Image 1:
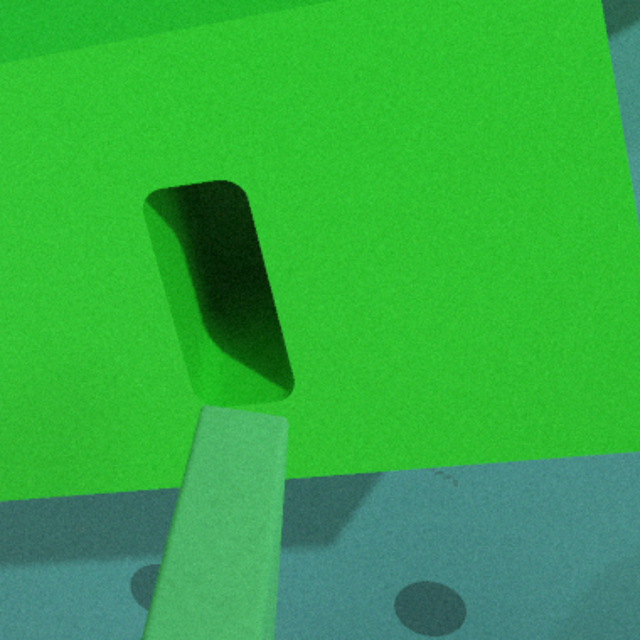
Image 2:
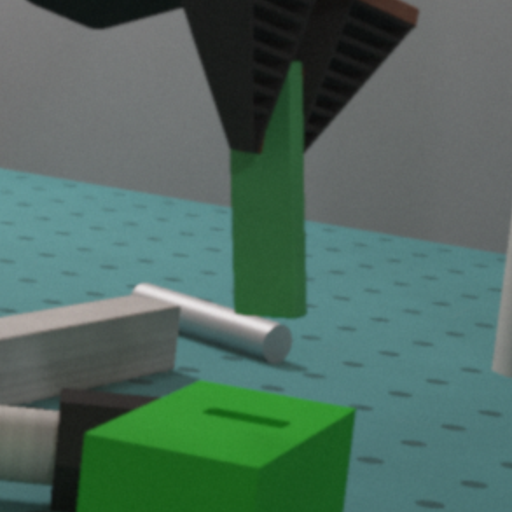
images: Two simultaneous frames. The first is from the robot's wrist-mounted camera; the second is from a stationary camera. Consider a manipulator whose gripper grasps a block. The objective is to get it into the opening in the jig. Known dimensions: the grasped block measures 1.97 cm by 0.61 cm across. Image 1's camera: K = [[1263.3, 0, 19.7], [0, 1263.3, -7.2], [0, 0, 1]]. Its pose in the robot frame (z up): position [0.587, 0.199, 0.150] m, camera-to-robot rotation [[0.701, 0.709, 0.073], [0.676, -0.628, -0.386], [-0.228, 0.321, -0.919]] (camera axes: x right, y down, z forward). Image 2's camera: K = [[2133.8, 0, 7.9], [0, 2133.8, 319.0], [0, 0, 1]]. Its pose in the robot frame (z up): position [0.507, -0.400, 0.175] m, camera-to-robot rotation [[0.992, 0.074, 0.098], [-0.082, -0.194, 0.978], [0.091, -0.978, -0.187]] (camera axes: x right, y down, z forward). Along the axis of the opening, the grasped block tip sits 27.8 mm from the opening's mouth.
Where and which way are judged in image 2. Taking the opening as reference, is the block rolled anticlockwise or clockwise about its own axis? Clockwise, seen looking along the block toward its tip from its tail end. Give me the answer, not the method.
clockwise
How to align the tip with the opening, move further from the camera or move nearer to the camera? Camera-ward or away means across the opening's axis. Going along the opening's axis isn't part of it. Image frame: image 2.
nearer
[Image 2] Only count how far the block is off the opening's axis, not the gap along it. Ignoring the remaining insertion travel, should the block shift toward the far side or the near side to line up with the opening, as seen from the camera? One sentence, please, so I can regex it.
It should shift toward the near side.
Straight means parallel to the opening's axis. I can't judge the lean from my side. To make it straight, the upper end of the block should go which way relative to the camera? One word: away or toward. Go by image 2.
toward
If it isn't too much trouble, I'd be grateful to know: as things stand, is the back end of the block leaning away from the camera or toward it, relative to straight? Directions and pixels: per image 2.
Away
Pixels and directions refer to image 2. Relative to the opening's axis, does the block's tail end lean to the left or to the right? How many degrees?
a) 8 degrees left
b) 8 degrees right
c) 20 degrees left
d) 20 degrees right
a
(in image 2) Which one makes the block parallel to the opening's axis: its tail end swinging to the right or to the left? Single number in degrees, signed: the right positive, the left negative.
8
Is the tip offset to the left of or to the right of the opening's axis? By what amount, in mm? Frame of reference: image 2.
3.2 mm right
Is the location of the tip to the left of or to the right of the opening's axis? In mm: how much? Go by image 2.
3.2 mm right
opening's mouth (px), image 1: [219, 297]
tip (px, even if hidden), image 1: [237, 532]
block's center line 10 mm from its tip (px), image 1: [222, 624]
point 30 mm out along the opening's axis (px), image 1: [183, 529]
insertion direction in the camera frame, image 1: [0.23, -0.32, 0.92]
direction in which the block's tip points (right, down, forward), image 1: [0.26, -0.18, 0.95]
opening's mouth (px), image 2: [246, 417]
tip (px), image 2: [270, 316]
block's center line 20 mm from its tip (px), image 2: [268, 241]
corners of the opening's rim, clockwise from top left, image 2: [199, 413], [211, 406], [293, 422], [282, 428]
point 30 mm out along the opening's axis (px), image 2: [259, 308]
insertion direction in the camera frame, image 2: [-0.09, 0.98, 0.19]
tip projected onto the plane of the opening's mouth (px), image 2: [258, 417]
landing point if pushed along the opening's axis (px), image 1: [258, 315]
